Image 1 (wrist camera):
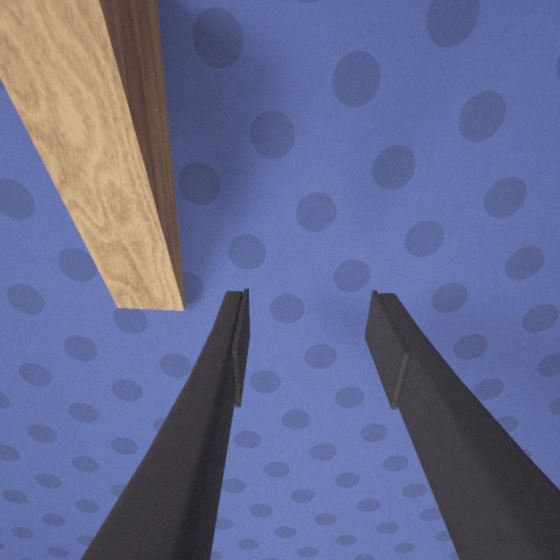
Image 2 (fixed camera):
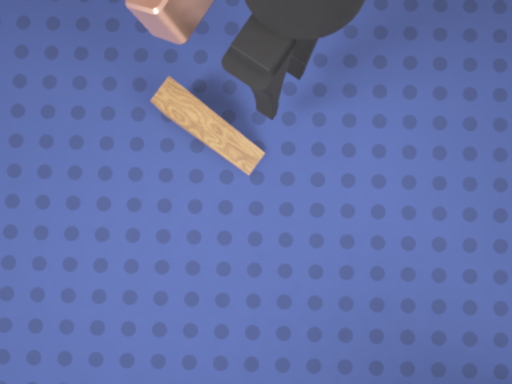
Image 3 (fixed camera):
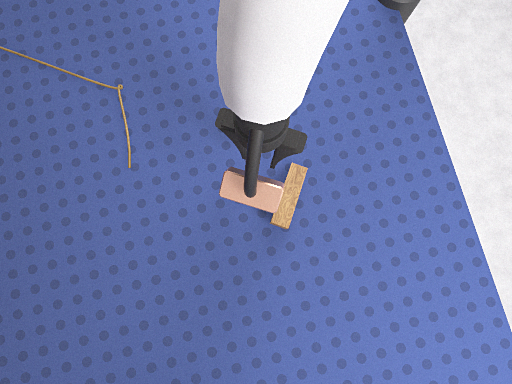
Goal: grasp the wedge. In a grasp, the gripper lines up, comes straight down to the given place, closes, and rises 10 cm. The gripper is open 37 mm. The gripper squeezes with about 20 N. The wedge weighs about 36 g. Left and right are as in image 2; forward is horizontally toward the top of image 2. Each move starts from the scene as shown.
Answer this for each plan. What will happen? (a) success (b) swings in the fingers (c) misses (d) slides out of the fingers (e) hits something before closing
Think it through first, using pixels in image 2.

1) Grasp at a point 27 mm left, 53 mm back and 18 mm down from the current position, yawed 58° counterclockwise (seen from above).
Open fingertips: (242, 137) and (257, 173)
Their height above the table: 12 mm
Way in: a finger hits the wedge at (232, 134).
Answer: e

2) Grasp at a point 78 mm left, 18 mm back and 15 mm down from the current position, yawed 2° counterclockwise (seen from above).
Open fingertips: (184, 133) and (205, 100)
Their height above the table: 16 mm
Way in: clear.
The fingers overlap it by 17 mm from their tips.
Width at the pads: 27 mm
Once gripped, the pads press on it head-on.
Weight: about 36 g
Center of mass: (200, 121), 6 mm horizontally from the middle of where it's gripped
The pads can hold that.
Answer: a

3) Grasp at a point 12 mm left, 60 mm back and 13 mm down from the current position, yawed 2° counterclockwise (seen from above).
Open fingertips: (255, 177) and (276, 144)
Their height above the table: 17 mm
Way in: clear.
Between the pads: nothing. They close 13 mm short of it.
Answer: c

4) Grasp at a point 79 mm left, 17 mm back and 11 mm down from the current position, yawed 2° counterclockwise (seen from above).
Open fingertips: (183, 131) and (204, 98)
Their height above the table: 20 mm
Way in: clear.
The fingers overlap it by 13 mm from their tips.
Width at the pads: 27 mm
Once gripped, the pads press on it head-on.
Weight: about 36 g
Center of mass: (200, 121), 7 mm horizontally from the middle of where it's gripped
The pads can hold that.
Answer: a

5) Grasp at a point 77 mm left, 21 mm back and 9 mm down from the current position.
Open fingertips: (184, 135) and (206, 102)
Their height above the table: 22 mm
Way in: clear.
The fingers overlap it by 10 mm from their tips.
Width at the pads: 26 mm
Once gripped, the pads press on it head-on.
Weight: about 36 g
Center of mass: (200, 121), 3 mm horizontally from the middle of where it's gripped
The pads can hold that.
Answer: a

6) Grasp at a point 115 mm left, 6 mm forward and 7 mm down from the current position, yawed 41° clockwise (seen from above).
Open fingertips: (133, 94) and (172, 83)
Their height above the table: 23 mm
Way in: a finger hits the wedge at (168, 80).
Answer: e
